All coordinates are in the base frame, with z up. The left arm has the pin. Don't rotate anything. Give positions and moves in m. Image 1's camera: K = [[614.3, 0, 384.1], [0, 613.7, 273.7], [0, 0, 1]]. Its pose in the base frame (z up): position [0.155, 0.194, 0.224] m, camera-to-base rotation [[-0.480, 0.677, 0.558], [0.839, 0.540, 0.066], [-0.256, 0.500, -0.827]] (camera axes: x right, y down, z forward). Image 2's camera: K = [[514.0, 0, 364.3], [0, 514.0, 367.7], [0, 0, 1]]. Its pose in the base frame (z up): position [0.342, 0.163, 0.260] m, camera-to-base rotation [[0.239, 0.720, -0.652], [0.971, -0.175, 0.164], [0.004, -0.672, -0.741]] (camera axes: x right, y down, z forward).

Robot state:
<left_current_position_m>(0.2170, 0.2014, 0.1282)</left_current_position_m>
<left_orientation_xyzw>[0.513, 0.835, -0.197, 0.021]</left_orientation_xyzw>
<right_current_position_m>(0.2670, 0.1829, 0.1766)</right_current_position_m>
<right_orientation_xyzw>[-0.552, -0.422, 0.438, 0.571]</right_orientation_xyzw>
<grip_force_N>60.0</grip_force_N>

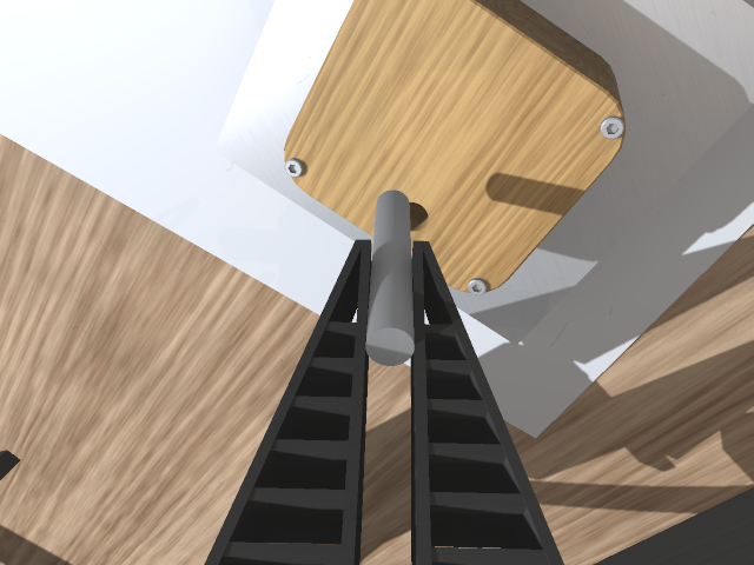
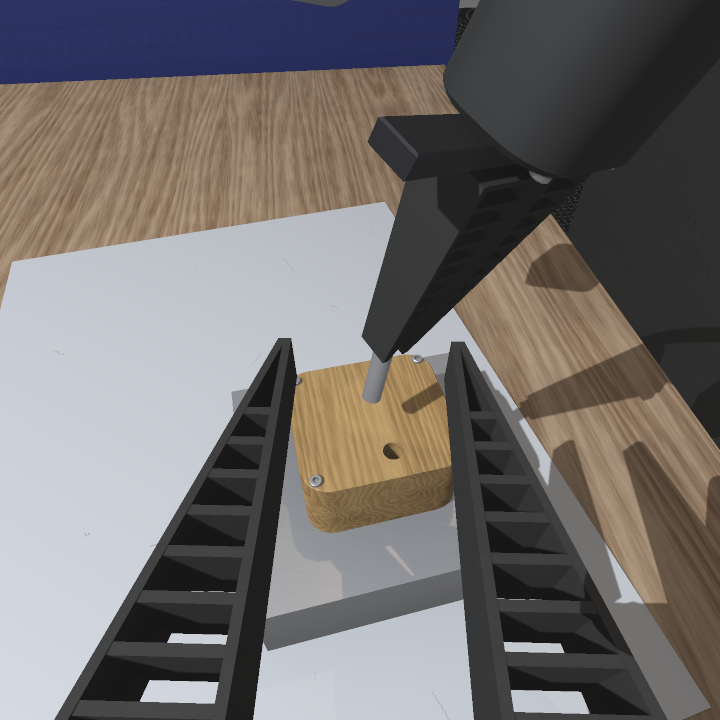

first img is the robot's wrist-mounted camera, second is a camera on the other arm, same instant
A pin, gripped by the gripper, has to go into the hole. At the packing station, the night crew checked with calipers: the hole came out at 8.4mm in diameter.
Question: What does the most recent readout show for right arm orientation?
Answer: [-0.552, -0.422, 0.438, 0.571]

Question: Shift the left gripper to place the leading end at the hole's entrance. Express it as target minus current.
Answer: (0.0119, 0.0065, -0.0228)

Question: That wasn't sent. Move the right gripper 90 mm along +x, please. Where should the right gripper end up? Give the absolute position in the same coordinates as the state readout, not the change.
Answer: (0.3570, 0.1829, 0.1766)
